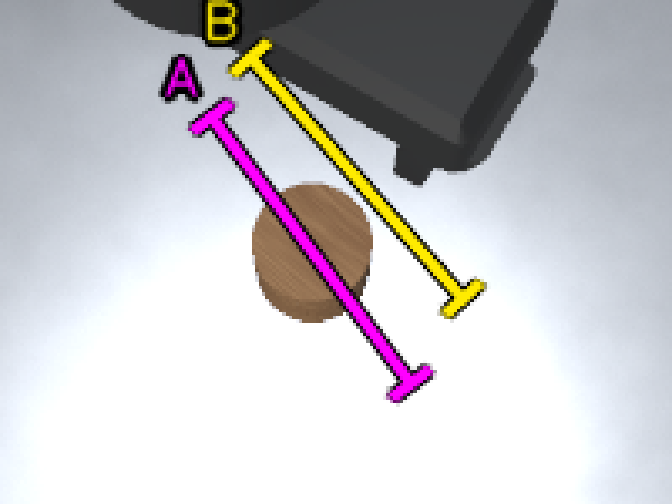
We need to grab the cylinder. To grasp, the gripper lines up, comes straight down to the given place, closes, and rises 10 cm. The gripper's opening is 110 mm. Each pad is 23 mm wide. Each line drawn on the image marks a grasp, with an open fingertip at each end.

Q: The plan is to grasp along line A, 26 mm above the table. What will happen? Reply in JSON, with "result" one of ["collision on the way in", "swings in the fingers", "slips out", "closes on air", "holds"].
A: {"result": "holds"}
